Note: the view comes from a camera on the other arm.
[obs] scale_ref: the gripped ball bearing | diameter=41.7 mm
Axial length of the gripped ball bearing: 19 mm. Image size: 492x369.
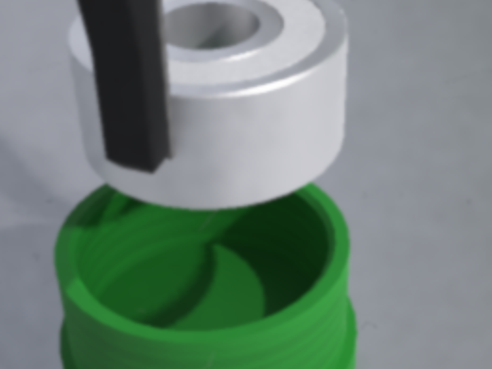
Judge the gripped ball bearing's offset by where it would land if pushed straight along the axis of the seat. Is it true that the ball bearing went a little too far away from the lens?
Yes
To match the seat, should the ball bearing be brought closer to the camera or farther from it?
Closer
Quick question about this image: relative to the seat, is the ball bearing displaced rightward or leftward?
It's displaced rightward.
